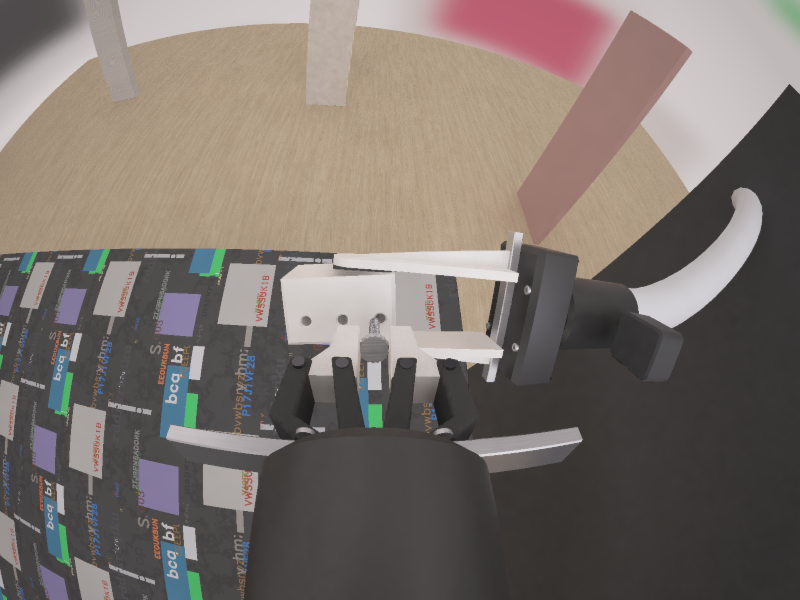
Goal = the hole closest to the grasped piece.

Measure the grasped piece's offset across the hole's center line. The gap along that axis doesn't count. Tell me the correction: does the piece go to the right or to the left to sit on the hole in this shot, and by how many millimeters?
To the right, 3.0 millimeters
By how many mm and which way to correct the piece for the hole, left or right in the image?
3.0 mm right
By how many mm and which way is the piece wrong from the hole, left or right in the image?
3.0 mm left
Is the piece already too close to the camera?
No
